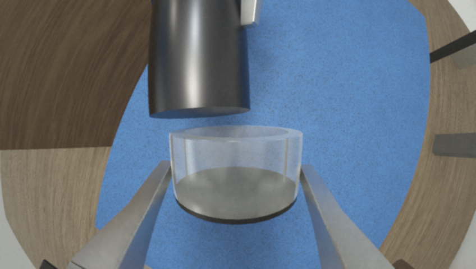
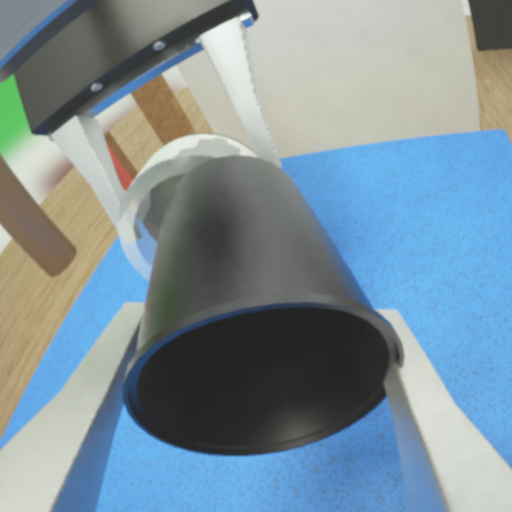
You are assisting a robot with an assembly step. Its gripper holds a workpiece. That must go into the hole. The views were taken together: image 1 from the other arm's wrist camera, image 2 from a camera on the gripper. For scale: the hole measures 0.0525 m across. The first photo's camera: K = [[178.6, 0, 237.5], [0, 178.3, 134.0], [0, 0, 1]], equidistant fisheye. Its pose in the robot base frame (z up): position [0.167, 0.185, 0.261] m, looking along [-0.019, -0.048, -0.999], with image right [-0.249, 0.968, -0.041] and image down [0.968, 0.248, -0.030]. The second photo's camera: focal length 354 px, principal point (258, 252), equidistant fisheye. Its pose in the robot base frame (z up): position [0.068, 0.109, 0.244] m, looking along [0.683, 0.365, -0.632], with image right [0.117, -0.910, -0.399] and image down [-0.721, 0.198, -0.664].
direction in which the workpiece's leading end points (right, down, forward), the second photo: [-0.14, -0.58, 0.80]
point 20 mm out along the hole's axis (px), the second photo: (192, 264)
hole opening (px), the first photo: (235, 130)
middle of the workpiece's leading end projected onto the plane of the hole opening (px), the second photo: (235, 211)
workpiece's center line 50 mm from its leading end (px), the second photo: (254, 326)
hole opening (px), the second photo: (198, 235)
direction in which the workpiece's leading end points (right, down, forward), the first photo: [0.06, 1.00, 0.03]
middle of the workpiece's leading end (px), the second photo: (235, 221)
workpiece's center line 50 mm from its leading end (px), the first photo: (198, 26)

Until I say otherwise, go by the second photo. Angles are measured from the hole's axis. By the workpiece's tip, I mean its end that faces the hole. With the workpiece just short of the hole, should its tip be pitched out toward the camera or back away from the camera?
Back away from the camera

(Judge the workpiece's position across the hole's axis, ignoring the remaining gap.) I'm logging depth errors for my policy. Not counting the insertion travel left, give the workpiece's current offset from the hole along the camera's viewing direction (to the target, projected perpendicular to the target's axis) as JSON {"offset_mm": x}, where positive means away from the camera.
{"offset_mm": -12.6}

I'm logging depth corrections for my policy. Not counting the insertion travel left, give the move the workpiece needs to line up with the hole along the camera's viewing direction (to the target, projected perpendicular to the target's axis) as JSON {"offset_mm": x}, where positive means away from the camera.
{"offset_mm": 12.6}
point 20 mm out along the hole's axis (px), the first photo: (235, 90)
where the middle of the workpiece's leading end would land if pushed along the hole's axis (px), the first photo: (200, 130)
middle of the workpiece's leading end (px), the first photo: (199, 114)
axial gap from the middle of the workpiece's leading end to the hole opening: 8.3 mm

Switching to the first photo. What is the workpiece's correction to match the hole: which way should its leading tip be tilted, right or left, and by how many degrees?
Left, 3 degrees

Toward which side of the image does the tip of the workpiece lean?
Right
